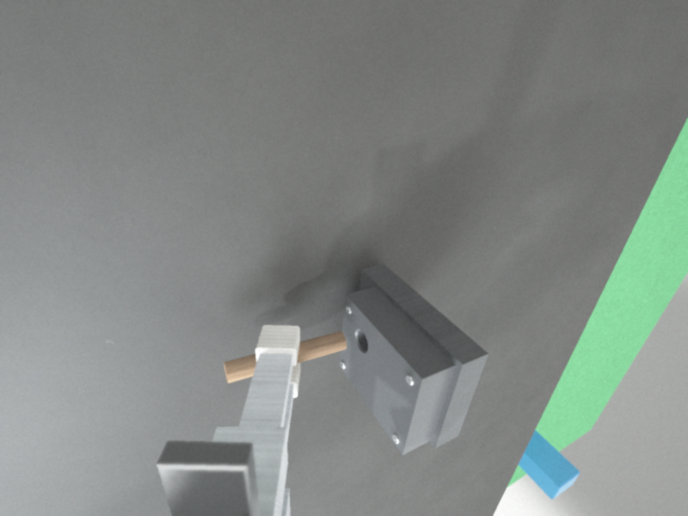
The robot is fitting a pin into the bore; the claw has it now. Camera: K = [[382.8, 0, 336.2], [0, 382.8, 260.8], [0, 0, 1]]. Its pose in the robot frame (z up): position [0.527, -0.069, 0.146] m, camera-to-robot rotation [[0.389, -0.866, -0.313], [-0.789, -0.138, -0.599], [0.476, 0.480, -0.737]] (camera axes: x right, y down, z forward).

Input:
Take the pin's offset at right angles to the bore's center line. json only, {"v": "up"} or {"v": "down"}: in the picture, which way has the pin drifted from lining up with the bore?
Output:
{"v": "up"}

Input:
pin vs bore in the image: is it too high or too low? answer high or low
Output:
high

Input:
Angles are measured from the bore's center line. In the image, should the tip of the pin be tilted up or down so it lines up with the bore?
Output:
up

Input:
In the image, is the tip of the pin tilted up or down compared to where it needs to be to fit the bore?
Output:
down

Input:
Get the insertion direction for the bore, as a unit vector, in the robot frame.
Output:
[0.37, -0.93, 0.00]

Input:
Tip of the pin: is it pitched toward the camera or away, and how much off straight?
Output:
Toward, 4°

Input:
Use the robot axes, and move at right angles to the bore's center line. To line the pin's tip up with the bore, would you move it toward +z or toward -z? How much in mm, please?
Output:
5 mm +z

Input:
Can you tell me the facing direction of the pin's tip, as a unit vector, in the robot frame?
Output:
[0.39, -0.92, 0.07]

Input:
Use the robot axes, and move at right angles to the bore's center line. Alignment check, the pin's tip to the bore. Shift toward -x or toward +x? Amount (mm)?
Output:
0 mm

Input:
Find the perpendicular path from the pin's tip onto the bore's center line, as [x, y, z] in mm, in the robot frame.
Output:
[0.4, 0.1, 4.8]

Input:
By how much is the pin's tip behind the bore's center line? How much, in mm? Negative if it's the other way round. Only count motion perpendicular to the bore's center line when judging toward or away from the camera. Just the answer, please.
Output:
3
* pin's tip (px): (342, 340)
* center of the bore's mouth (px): (361, 341)
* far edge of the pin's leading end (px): (339, 341)
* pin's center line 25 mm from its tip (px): (294, 353)
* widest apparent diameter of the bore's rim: 22 px
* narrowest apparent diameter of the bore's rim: 9 px
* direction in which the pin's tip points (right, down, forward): [0.91, -0.17, 0.38]
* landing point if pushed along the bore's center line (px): (356, 335)
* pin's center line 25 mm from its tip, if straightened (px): (295, 355)
